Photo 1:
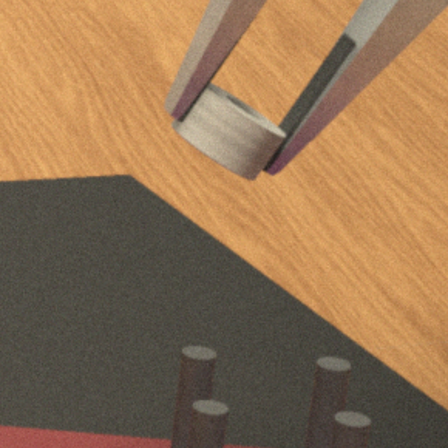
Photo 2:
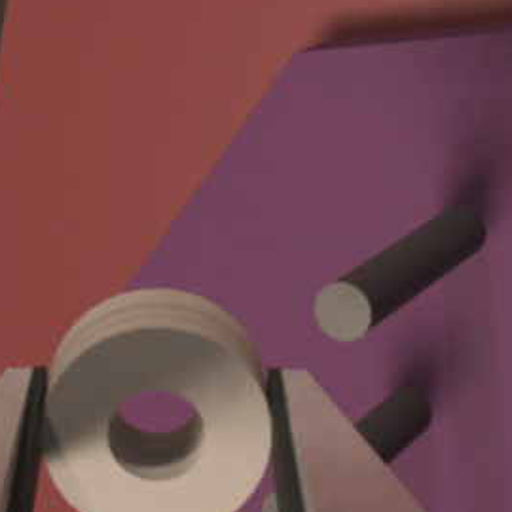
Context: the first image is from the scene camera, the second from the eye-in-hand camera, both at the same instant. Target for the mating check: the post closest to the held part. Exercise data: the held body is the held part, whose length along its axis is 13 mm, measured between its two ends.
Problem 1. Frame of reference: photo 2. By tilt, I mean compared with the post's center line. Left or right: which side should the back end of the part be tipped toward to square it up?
Left
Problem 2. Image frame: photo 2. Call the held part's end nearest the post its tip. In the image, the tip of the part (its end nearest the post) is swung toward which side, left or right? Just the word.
left
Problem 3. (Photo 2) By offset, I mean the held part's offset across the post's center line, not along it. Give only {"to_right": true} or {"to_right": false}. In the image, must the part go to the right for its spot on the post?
{"to_right": true}
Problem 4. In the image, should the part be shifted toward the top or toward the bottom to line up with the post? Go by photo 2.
Toward the bottom
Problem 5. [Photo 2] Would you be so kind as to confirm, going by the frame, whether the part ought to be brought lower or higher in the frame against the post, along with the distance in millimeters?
Lower, 4.7 mm
